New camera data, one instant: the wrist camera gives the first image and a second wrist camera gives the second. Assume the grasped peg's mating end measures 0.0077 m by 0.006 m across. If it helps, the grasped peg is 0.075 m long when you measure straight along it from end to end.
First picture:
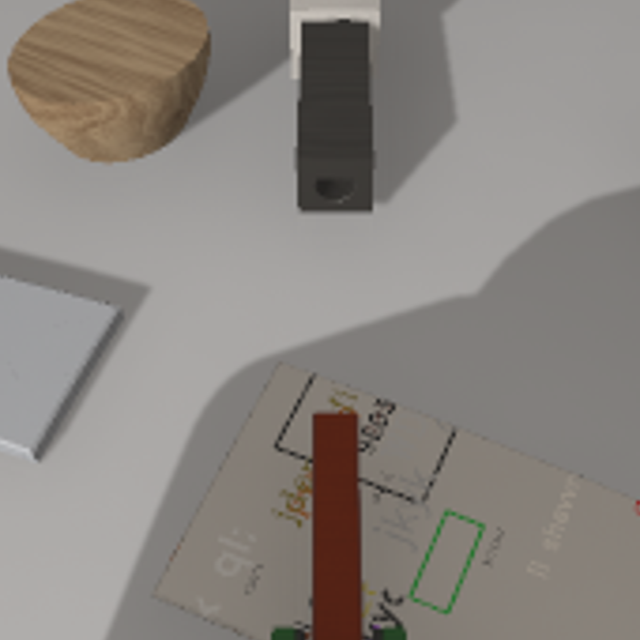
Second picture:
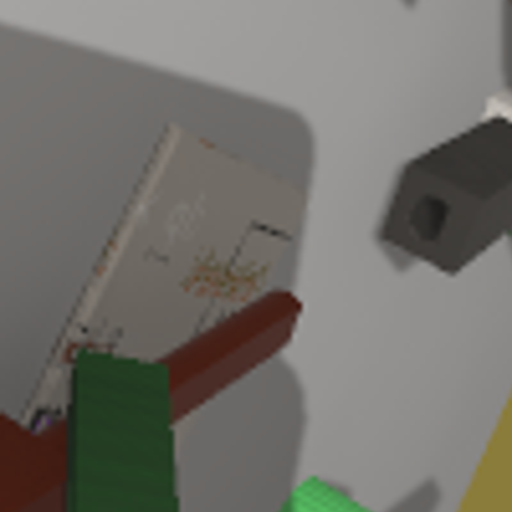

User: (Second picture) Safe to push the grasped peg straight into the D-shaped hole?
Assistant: Yes. It's lined up and straight, so push it straight in.
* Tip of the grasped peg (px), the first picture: (335, 419)
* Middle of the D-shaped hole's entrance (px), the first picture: (335, 187)
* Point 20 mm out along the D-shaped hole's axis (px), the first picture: (335, 262)
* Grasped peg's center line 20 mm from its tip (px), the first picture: (336, 531)
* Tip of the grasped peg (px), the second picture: (282, 317)
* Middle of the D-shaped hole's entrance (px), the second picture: (430, 219)
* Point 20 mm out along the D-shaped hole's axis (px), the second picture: (383, 250)
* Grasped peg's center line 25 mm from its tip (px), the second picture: (180, 383)
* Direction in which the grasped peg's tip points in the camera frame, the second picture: [0.59, -0.34, 0.74]
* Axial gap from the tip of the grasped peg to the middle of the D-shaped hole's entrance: 53.7 mm
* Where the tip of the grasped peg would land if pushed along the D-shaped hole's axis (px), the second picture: (430, 219)
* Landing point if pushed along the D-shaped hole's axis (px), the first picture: (335, 186)
